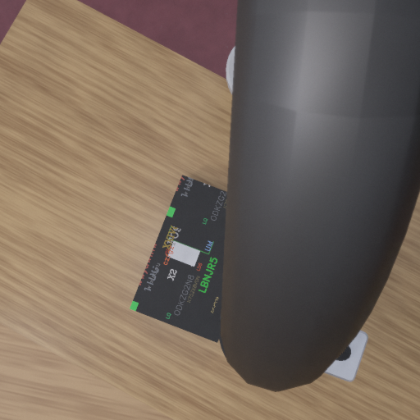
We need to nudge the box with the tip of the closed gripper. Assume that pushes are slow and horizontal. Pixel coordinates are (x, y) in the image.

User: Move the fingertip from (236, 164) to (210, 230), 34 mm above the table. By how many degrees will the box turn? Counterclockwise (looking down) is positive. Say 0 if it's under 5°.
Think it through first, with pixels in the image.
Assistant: In the image, it goes mostly down.
The center of mass is at (200, 257).
The push's line passes through the center of mass.
Pushing down, through the center of mass, slides it with almost no turn.
Answer: 0
